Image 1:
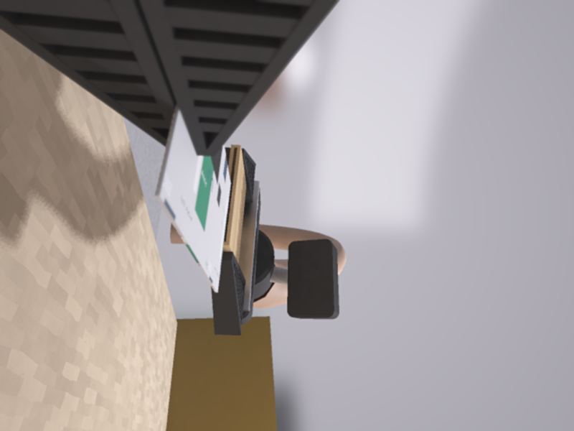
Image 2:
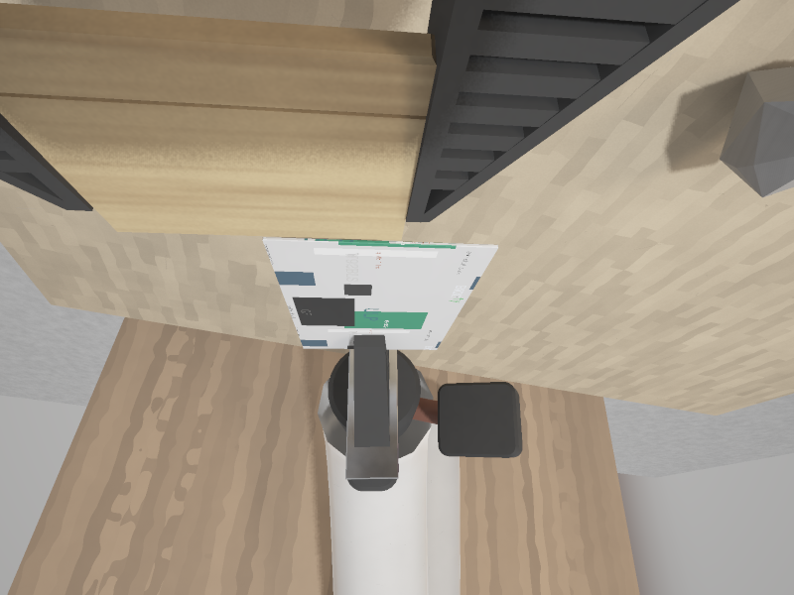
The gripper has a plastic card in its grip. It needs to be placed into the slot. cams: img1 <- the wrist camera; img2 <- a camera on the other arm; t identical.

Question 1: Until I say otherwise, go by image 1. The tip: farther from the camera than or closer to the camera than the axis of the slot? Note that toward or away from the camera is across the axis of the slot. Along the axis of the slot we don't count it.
Closer
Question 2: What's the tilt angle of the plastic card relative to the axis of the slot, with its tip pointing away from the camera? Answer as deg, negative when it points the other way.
+1
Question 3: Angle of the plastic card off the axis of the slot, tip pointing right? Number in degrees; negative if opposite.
-1
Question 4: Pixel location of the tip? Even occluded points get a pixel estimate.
[223, 233]
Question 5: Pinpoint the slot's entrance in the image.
[230, 191]
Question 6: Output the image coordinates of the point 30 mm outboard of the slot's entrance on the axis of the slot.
[222, 156]
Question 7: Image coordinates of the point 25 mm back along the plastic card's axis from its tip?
[216, 209]
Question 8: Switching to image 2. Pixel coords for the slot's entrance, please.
[264, 225]
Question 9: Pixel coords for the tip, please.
[383, 242]
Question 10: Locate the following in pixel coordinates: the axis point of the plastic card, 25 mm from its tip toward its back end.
[378, 286]
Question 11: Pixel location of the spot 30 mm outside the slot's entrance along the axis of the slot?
[285, 281]
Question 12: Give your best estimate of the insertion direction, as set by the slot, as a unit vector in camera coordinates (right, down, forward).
[0.09, -0.37, -0.93]
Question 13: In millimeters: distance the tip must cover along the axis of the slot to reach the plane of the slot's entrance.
5.3 mm
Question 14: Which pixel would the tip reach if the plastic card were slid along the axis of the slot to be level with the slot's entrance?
[384, 230]
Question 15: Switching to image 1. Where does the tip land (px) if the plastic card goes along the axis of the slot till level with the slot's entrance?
[225, 237]
